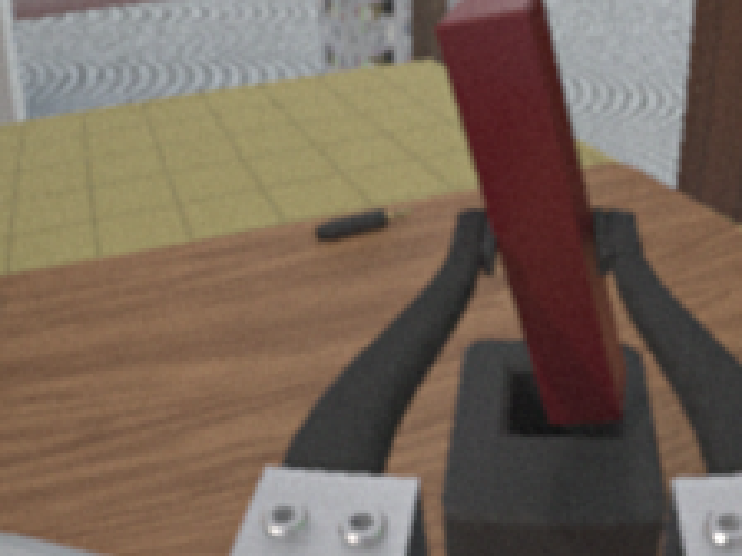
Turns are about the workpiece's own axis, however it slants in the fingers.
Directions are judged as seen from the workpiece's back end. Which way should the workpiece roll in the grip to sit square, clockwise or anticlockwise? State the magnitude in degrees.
anticlockwise, 8°

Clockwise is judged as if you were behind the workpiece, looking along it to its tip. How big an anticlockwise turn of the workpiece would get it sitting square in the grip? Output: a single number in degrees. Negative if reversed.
8
